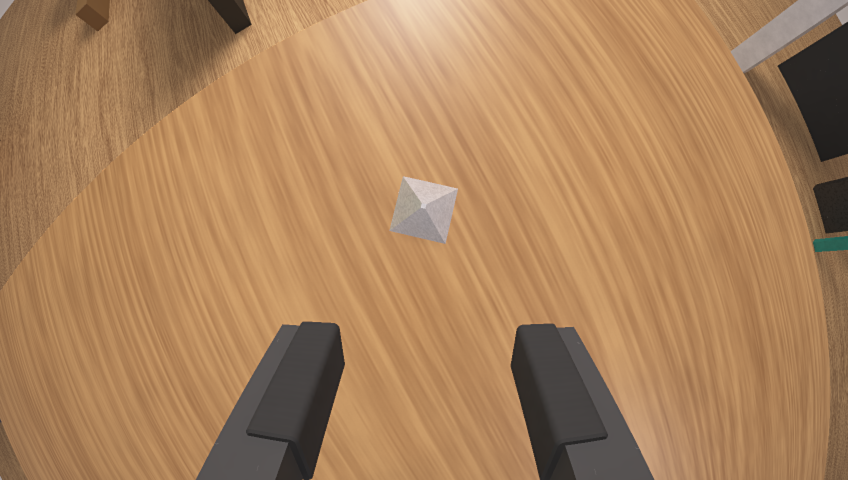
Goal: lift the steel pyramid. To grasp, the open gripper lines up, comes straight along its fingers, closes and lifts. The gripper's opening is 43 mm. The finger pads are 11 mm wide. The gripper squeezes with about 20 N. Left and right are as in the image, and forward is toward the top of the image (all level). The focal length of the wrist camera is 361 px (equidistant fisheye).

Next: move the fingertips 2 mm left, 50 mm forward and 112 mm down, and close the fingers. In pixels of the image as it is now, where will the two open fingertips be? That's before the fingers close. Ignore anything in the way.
(386, 212) and (462, 212)

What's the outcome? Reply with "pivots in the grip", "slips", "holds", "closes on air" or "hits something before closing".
slips

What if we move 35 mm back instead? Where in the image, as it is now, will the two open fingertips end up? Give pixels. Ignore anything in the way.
(349, 464) and (505, 465)

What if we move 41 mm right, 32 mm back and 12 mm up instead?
(506, 478) and (655, 453)

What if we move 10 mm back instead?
(344, 383) and (511, 384)

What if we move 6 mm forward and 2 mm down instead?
(344, 321) and (511, 322)

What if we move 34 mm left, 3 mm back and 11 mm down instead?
(247, 339) and (384, 349)

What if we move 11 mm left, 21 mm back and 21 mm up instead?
(278, 454) and (479, 466)

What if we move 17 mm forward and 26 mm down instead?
(360, 275) and (495, 276)

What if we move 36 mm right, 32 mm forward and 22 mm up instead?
(504, 201) and (683, 209)
